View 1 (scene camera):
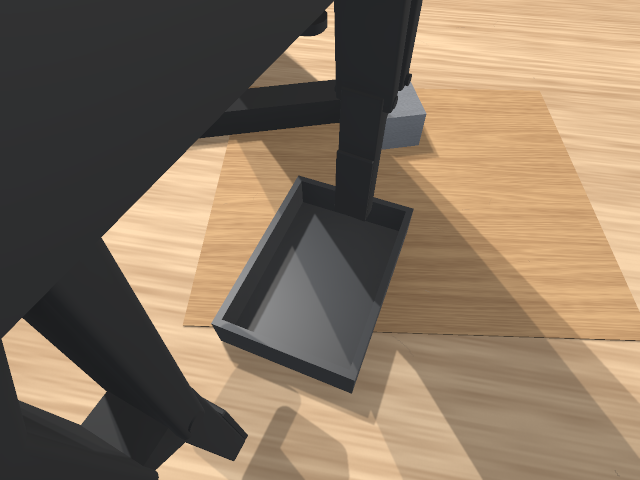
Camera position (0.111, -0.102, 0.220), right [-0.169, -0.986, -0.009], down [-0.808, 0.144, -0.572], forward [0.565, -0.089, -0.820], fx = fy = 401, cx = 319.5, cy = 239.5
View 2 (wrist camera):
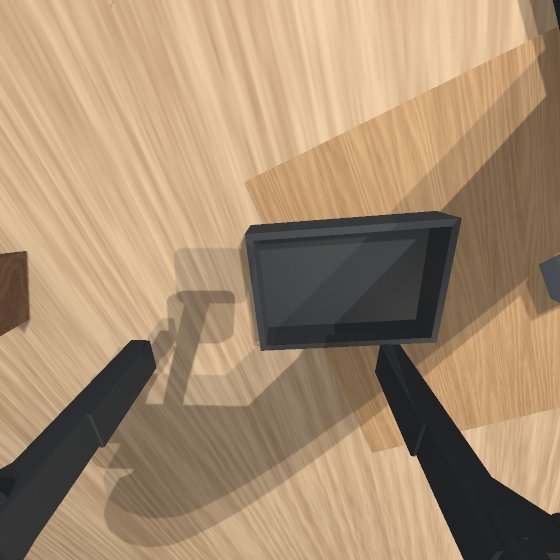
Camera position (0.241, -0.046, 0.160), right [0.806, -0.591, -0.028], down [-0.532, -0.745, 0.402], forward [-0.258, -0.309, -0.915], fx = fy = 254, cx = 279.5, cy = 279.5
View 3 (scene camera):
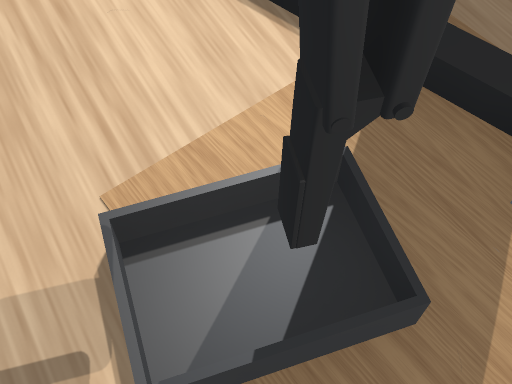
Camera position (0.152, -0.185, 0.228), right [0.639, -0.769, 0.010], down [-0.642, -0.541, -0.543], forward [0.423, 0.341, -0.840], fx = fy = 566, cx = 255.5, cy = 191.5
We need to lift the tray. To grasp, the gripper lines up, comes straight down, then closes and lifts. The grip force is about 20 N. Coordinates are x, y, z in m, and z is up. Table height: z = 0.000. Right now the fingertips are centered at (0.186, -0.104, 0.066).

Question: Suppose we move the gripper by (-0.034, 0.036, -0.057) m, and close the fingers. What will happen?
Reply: It's held firmly, and lifts cleanly.

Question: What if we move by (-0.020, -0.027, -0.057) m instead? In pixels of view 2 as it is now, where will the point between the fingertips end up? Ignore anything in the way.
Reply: (271, 339)

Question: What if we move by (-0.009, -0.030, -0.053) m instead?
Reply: (286, 338)

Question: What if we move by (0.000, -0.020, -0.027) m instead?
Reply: (288, 346)
